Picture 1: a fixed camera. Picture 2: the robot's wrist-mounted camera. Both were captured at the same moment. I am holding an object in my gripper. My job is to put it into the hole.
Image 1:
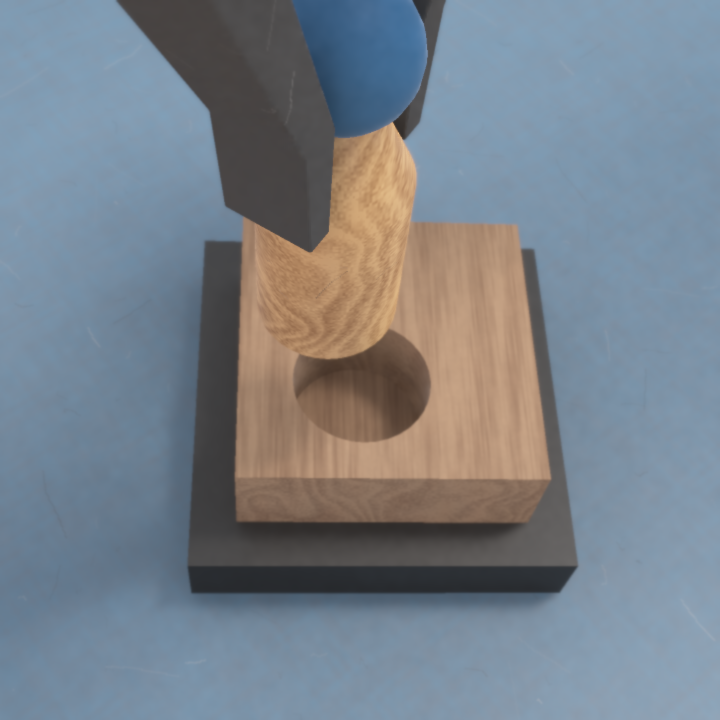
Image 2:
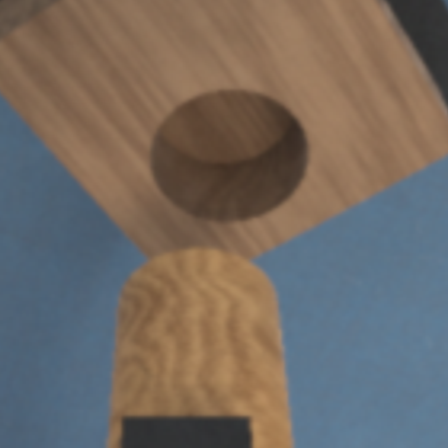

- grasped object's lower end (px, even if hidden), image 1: (326, 300)
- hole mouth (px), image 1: (362, 380)
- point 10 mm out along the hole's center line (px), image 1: (366, 352)
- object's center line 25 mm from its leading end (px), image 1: (333, 204)
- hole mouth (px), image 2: (229, 158)
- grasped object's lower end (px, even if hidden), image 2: (197, 307)
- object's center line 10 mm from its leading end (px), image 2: (198, 357)
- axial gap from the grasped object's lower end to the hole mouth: 29.2 mm
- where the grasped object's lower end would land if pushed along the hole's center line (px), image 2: (193, 190)
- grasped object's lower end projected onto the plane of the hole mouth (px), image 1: (318, 388)
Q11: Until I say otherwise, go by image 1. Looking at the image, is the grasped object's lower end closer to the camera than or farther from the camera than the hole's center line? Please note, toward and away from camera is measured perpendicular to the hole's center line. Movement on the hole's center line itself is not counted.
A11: closer
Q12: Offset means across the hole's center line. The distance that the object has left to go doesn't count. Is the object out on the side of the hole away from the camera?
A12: No
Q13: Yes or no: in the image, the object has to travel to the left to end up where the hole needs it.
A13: No
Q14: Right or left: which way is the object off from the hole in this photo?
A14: It's off to the left.
